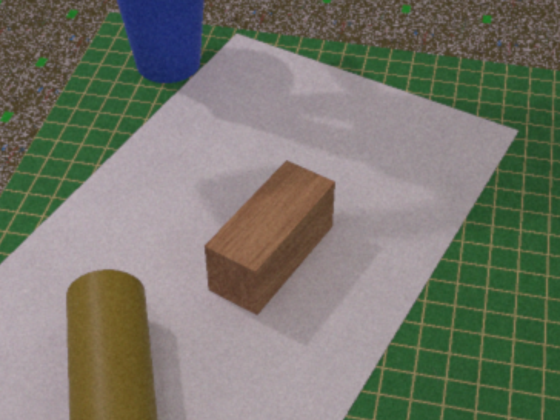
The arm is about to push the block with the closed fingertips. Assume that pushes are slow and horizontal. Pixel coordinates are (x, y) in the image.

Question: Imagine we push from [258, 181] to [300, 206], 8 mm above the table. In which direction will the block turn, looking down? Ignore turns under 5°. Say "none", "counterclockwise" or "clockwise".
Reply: clockwise
